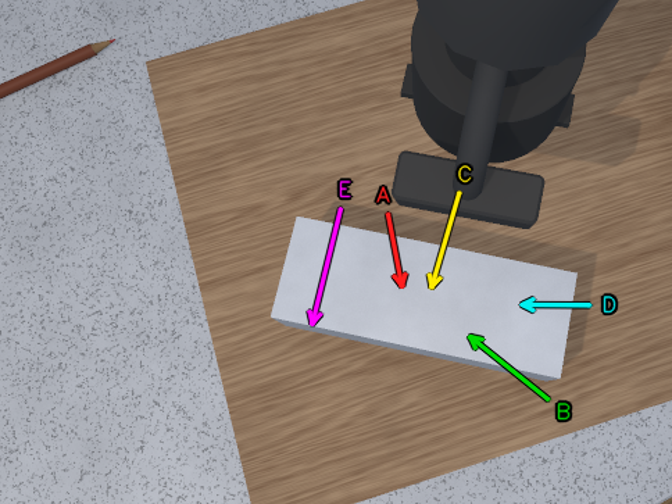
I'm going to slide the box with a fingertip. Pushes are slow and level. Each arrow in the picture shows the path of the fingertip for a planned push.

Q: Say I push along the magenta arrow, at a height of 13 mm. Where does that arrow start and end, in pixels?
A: From (340, 208) to (312, 323)

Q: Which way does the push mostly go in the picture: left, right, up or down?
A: down

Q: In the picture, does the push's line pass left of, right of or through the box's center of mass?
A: Left of it

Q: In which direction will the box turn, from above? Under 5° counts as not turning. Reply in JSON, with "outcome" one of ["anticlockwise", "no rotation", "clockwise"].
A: {"outcome": "anticlockwise"}
